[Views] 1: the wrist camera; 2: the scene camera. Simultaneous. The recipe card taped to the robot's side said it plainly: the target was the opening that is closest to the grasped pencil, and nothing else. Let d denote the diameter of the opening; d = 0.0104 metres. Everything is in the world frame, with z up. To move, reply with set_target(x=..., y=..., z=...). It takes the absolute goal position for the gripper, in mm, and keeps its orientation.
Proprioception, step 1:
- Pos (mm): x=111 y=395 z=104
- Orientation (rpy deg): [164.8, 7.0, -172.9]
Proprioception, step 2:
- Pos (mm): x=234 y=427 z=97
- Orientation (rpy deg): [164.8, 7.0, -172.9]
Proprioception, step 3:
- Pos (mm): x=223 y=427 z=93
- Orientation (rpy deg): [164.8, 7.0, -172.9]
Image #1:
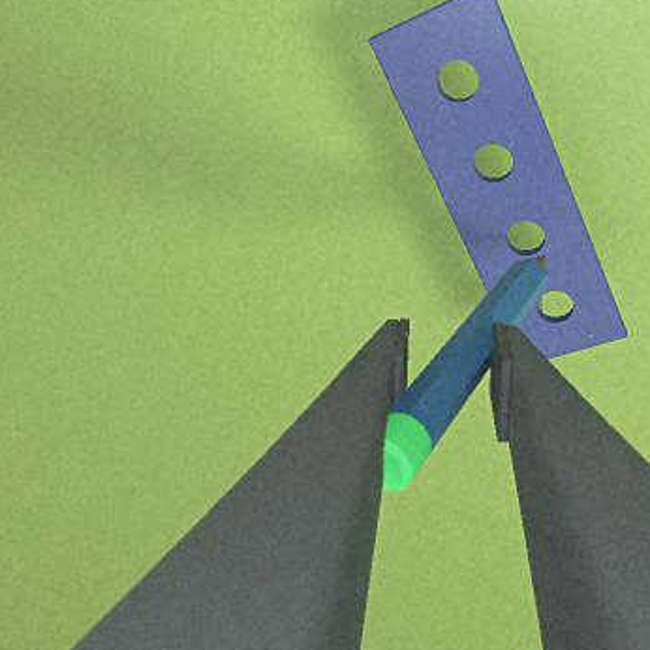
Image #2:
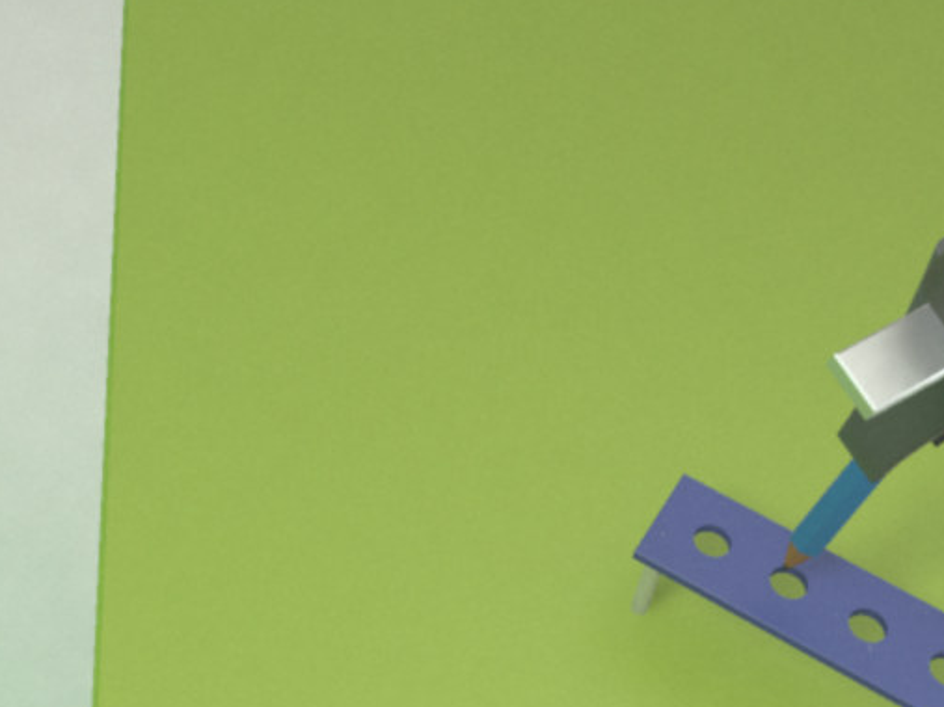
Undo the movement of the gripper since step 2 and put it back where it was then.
set_target(x=234, y=427, z=97)

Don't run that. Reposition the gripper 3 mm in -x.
set_target(x=220, y=427, z=93)
